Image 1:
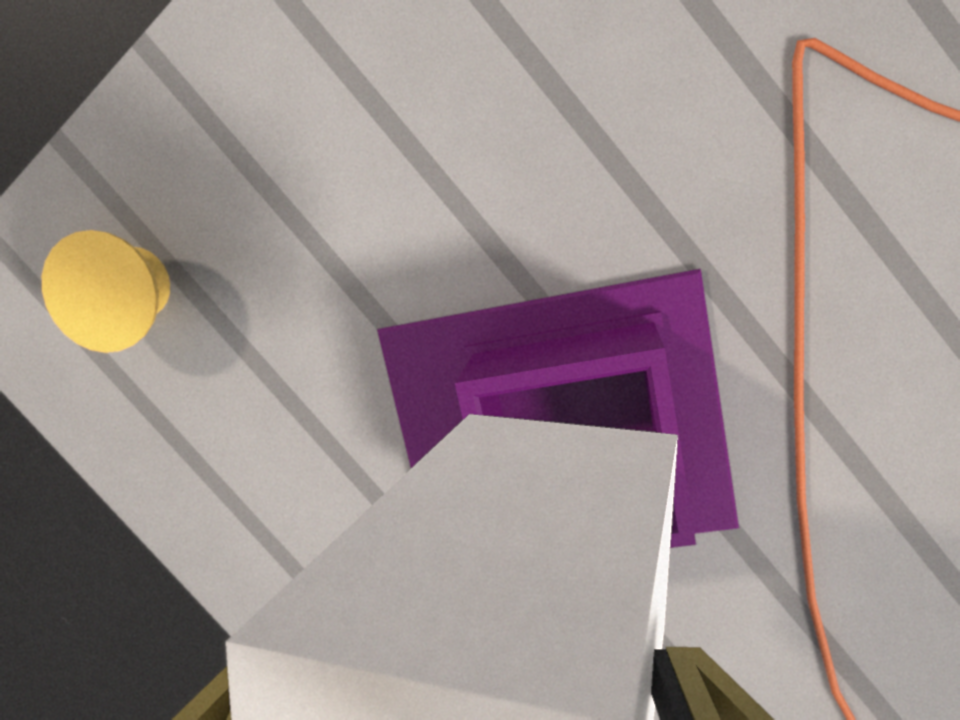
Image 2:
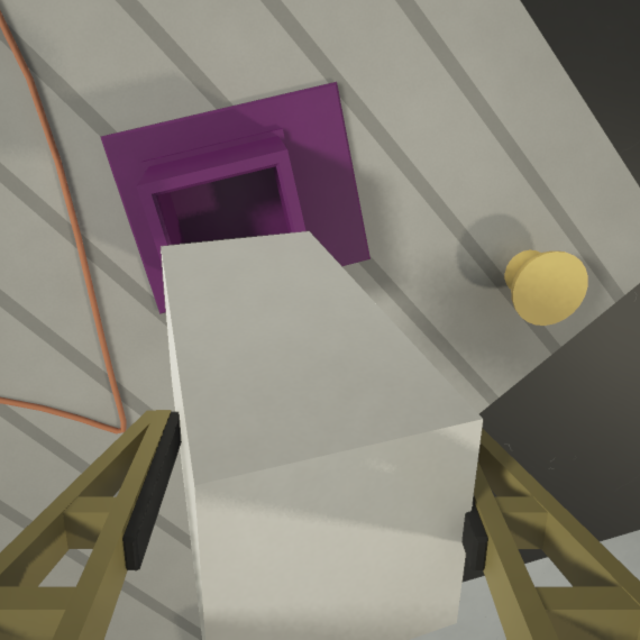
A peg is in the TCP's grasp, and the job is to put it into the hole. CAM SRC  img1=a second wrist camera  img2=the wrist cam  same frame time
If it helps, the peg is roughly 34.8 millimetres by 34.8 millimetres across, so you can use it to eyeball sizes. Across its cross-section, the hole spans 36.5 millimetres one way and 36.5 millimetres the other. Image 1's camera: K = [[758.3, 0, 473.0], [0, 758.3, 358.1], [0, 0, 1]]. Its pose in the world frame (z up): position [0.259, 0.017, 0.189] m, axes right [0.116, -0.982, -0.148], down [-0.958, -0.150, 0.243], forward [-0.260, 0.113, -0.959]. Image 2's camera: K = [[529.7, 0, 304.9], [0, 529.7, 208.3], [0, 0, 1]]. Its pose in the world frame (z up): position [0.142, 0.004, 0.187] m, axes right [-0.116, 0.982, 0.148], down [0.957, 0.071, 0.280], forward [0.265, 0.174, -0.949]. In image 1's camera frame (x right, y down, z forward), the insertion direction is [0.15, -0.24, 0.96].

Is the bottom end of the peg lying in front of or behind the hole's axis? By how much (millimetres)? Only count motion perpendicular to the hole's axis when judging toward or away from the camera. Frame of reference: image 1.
In front, 4.4 mm
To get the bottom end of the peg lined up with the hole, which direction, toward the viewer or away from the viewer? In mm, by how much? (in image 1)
Away, 4.4 mm
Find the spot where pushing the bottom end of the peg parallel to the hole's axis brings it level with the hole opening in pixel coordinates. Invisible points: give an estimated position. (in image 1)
[571, 444]
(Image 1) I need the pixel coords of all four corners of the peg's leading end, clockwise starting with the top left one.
[469, 414], [677, 434], [663, 629], [468, 596]
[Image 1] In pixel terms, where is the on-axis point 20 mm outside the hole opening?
[574, 503]
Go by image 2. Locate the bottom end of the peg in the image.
[240, 305]
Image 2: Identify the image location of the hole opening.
[232, 237]
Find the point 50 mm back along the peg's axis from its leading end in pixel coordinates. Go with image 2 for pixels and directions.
[299, 450]
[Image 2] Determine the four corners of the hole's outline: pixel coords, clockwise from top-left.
[155, 196], [276, 166], [302, 275], [189, 305]
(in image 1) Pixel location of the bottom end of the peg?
[565, 521]
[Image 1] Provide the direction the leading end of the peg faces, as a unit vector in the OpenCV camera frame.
[0.30, -0.21, 0.93]
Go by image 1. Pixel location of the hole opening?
[576, 464]
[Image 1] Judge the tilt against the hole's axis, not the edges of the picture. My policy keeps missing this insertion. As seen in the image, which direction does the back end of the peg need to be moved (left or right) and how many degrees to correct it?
Right, 9 degrees
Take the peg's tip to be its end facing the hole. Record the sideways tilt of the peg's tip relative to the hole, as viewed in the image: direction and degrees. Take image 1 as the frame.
Right, 9°
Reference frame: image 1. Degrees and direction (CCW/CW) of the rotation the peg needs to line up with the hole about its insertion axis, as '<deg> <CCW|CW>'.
12 CCW
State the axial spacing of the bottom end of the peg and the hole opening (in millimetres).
37.1 mm
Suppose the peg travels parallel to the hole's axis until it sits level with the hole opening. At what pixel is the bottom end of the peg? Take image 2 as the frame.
[236, 251]
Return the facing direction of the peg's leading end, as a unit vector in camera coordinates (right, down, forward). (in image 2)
[-0.30, -0.29, 0.91]
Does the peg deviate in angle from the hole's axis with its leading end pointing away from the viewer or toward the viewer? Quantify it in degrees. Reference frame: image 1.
Away, 1 degree
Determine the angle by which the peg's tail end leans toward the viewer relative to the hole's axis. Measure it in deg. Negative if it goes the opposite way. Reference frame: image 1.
1
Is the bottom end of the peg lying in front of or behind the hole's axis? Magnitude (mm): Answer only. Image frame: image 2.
Behind, 4.5 mm
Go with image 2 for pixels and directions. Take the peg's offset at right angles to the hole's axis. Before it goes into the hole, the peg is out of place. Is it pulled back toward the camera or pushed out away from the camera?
Pushed out
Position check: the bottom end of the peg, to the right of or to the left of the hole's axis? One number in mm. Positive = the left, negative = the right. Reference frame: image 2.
-1.1
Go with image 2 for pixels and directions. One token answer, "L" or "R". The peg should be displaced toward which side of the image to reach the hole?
L
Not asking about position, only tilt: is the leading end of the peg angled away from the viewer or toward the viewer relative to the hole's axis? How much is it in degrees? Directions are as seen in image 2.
Toward, 1 degree
